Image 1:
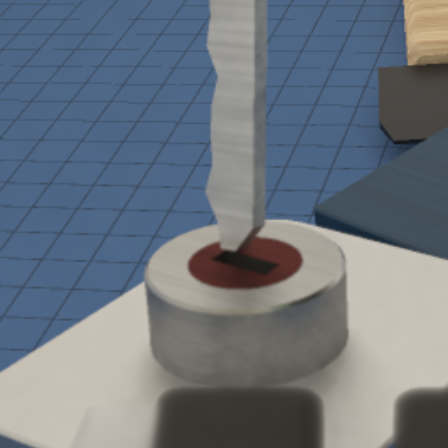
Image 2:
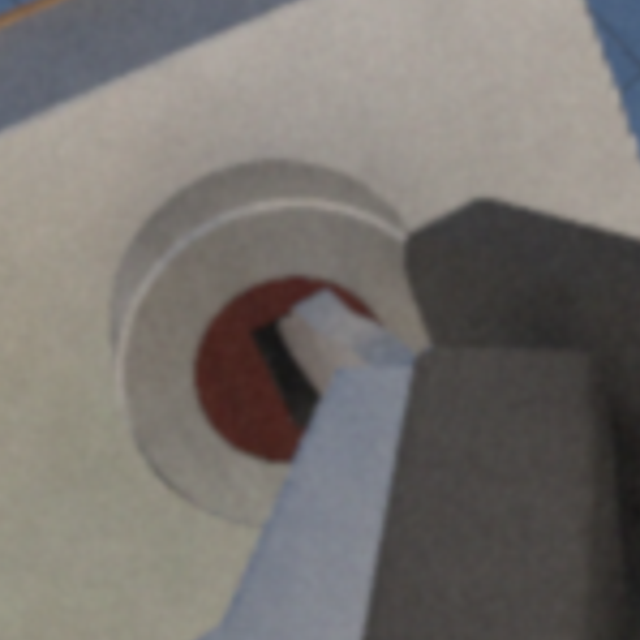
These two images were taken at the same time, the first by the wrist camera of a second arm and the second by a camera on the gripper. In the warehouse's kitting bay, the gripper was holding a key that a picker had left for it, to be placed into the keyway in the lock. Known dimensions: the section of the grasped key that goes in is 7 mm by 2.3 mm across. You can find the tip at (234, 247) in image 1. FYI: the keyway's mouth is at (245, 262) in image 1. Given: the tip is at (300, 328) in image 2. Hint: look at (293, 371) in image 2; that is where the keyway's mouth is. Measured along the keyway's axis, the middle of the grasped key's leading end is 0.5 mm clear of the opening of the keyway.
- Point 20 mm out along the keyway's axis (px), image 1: (235, 96)
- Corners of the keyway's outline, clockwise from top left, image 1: (210, 260), (226, 249), (280, 264), (265, 275)
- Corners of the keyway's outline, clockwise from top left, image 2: (248, 330), (290, 311), (337, 411), (296, 430)
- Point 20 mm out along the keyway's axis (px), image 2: (349, 508)
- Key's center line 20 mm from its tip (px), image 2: (416, 395)
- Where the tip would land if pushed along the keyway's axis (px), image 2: (299, 325)
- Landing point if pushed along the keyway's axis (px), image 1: (234, 251)
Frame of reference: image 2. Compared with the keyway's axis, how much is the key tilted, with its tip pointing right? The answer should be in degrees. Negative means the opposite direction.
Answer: -12
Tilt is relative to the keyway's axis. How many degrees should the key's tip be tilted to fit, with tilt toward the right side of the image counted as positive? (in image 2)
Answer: 12°
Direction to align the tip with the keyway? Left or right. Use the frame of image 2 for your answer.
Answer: Left
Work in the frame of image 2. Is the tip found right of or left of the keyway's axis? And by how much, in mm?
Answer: 1 mm right
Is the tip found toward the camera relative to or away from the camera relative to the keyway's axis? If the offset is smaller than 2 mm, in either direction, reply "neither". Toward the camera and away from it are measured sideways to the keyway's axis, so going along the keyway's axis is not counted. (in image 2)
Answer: Toward
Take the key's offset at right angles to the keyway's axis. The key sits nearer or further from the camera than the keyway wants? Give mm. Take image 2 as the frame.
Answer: Nearer, 3 mm.
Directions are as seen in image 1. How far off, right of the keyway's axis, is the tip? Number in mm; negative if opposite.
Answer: -1
